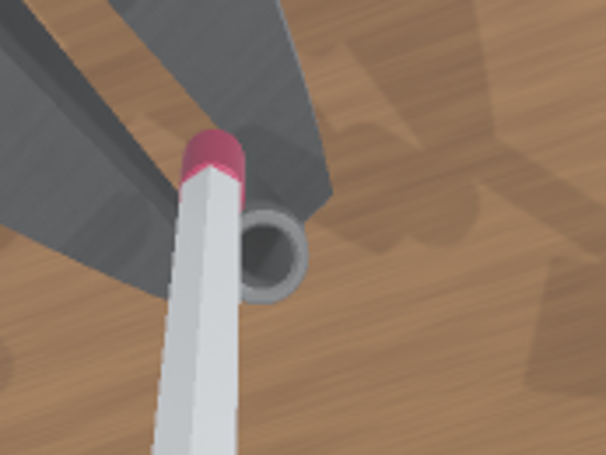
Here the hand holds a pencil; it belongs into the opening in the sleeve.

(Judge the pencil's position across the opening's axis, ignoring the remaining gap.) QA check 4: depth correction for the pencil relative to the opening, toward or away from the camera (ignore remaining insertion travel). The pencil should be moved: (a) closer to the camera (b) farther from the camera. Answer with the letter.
b

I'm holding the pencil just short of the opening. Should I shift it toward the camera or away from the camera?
I should shift it away from the camera.

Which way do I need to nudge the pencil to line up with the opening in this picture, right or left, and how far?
Right, 5.4 mm
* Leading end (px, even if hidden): (213, 160)
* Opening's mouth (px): (262, 259)
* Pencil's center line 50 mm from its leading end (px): (203, 320)
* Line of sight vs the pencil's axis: 17.3 degrees
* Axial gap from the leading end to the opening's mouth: 8.7 mm
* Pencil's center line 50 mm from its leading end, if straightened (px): (223, 320)
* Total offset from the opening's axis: 17.6 mm
